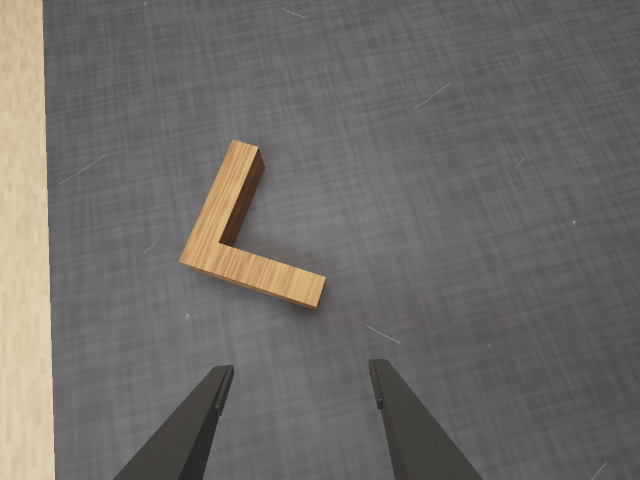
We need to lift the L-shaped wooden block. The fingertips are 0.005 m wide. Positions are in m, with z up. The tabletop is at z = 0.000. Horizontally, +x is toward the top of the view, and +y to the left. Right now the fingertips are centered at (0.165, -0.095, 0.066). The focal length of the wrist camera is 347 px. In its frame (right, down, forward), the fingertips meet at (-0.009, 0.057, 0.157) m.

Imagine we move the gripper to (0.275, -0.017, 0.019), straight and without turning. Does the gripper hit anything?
Yes

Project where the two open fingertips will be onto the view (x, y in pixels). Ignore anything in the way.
(146, 188) and (237, 185)

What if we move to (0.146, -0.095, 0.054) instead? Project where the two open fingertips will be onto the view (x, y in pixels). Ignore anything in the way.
(237, 409) and (366, 404)
